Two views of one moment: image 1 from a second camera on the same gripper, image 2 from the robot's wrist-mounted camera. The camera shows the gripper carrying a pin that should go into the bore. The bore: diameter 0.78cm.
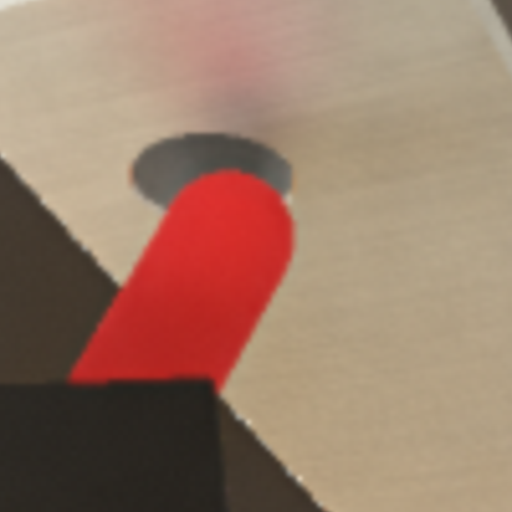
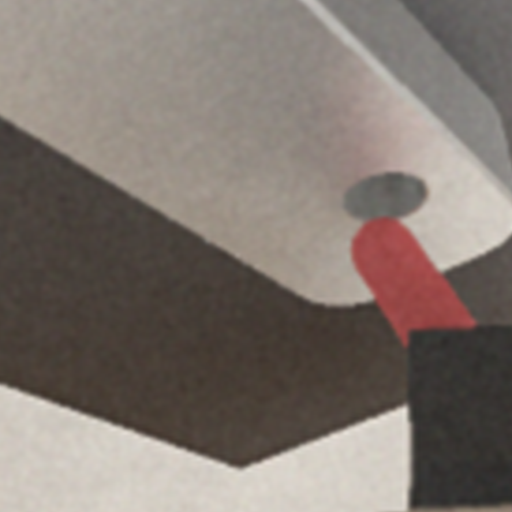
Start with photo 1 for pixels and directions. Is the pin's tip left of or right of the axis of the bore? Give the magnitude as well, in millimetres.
right, 2.1 mm
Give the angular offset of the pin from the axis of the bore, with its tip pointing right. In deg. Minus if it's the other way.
21.5
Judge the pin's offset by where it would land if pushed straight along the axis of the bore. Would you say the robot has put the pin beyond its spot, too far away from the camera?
No
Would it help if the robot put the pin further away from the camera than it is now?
Yes
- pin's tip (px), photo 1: (255,190)
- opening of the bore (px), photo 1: (211,181)
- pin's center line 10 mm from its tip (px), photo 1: (164,350)
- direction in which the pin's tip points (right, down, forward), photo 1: [0.46, -0.78, 0.43]
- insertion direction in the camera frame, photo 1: [0.11, -0.88, 0.46]
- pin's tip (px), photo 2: (367,226)
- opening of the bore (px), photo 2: (385,198)
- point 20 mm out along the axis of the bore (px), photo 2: (421,392)
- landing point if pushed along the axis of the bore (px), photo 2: (365,212)
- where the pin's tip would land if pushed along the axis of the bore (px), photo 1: (257,163)
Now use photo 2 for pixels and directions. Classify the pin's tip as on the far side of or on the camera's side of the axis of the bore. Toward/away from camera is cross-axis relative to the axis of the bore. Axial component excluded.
far side
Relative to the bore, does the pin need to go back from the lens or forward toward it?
Forward toward the lens, 1.8 mm.
